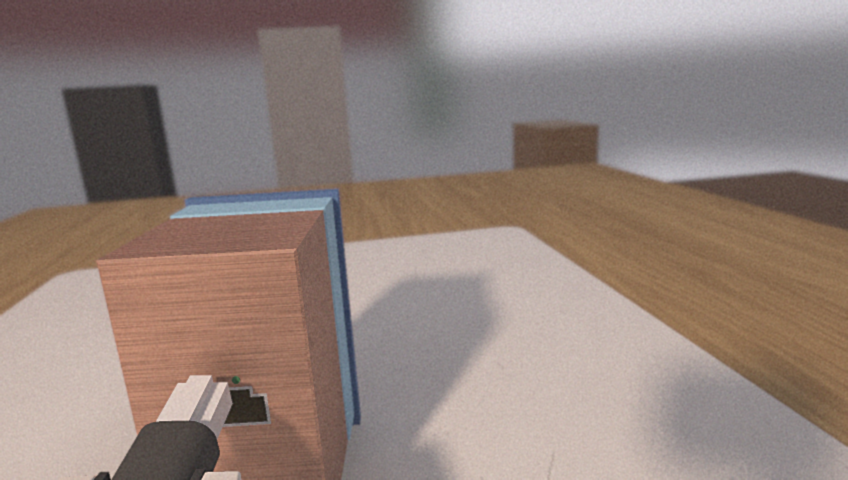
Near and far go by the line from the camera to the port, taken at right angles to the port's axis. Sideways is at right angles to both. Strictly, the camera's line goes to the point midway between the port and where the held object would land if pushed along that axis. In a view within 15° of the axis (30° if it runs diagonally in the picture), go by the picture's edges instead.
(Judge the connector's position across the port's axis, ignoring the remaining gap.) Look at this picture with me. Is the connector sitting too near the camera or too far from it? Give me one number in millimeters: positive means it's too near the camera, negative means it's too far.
+4.0 mm

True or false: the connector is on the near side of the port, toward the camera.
True

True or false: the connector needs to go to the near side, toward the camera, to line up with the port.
False

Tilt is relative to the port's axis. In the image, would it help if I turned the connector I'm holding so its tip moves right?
Yes

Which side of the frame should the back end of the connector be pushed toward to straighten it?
Left

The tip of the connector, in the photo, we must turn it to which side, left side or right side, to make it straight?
right

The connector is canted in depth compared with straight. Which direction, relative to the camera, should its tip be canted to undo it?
Away from the camera

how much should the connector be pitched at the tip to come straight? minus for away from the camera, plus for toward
-9.7°

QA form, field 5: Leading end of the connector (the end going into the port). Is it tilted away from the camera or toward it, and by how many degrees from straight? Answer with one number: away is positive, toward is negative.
-9.7°

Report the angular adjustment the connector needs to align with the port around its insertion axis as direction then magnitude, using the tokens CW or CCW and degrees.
CCW 2.3

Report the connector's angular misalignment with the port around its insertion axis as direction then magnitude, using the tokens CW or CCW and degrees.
CW 2.3

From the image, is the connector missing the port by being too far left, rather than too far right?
Yes

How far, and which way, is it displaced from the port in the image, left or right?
9.5 mm left

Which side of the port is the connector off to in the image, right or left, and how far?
Left, 9.5 mm
